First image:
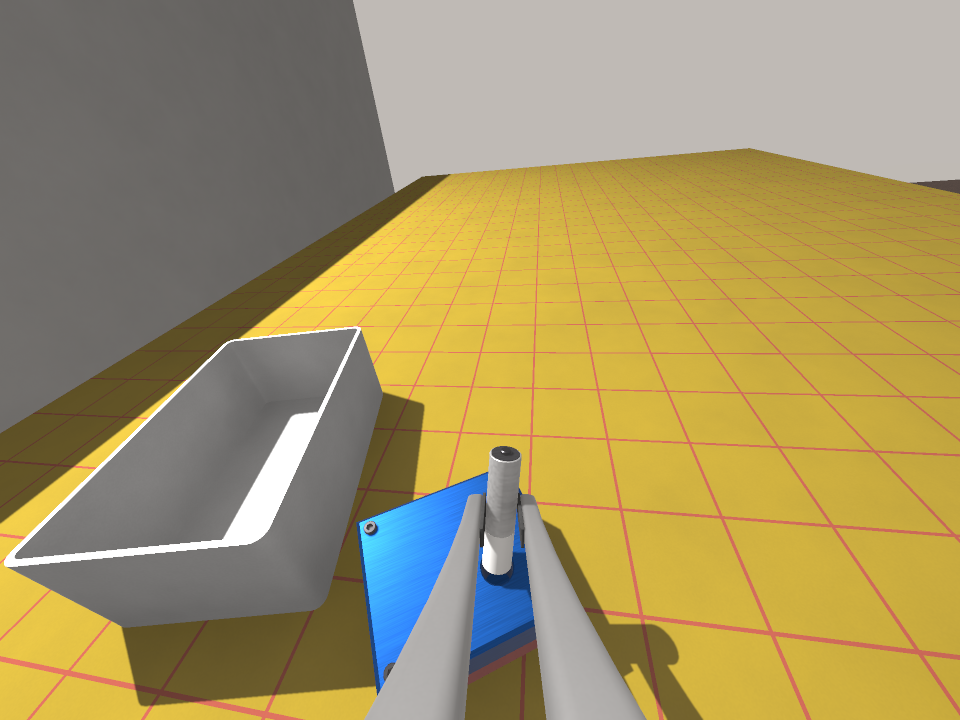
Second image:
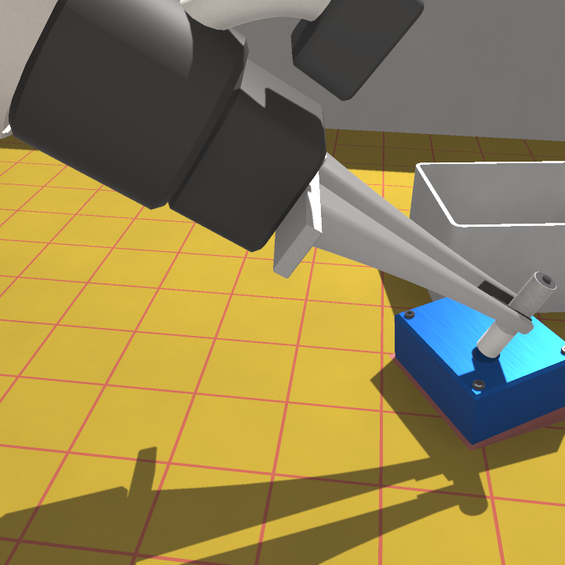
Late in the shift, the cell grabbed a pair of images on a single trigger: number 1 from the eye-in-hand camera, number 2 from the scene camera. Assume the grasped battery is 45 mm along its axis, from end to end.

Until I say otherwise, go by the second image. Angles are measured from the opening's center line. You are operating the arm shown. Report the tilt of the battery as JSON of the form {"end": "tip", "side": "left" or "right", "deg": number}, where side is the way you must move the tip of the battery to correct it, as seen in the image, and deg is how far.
{"end": "tip", "side": "right", "deg": 28}
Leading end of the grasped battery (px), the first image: (496, 563)
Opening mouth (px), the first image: (497, 566)
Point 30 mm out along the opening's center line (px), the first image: (495, 533)
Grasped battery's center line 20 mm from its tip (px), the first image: (500, 515)
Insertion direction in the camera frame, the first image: [0.05, 0.74, 0.67]
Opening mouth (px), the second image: (485, 353)
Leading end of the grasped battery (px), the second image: (486, 349)
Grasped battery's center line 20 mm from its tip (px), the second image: (512, 319)
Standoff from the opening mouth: 2 mm
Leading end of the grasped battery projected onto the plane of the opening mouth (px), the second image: (486, 353)
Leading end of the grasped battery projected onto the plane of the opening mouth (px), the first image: (496, 565)
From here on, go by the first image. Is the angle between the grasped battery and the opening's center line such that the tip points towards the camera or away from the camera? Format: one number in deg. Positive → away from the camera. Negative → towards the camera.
-28
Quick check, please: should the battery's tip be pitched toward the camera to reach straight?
No
